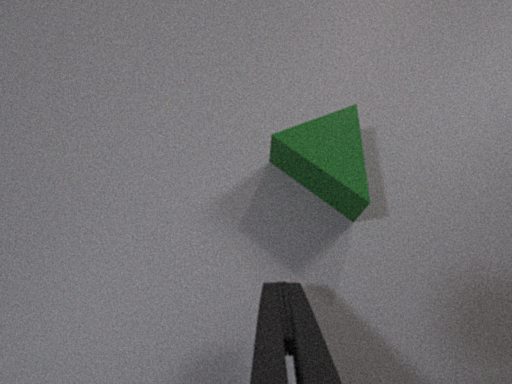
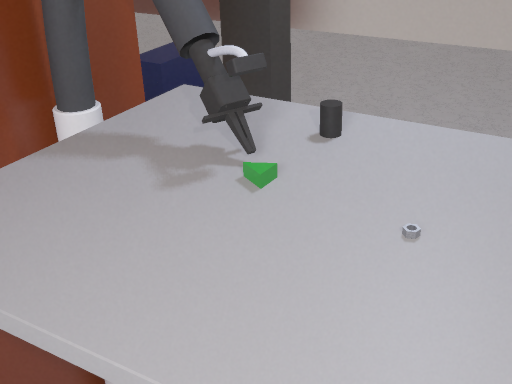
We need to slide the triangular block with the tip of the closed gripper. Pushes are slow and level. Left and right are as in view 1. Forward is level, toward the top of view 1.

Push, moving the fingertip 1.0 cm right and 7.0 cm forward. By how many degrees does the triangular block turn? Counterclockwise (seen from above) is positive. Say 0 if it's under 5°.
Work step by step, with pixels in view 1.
The push goes from (281, 289) to (296, 136).
In view 1, it goes mostly up.
The center of mass is at (326, 158). Projected to the push's height, it's at (328, 151).
The push's line passes left of the center of mass.
Pushing up, left of the center of mass, turns it clockwise.
Answer: -34

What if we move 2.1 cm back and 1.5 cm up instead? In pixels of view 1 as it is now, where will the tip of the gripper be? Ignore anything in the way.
(287, 352)

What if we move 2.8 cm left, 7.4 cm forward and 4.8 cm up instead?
(201, 40)
